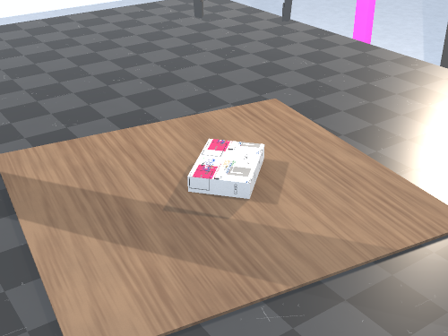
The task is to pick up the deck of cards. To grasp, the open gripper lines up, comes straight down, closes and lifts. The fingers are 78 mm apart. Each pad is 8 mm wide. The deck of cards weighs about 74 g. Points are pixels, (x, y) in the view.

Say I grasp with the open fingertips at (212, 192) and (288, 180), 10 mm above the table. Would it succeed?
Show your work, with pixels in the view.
Way in: clear.
The fingers overlap it by 7 mm from their tips.
They only catch its edge, so the first finger pushes it aside.
Answer: No
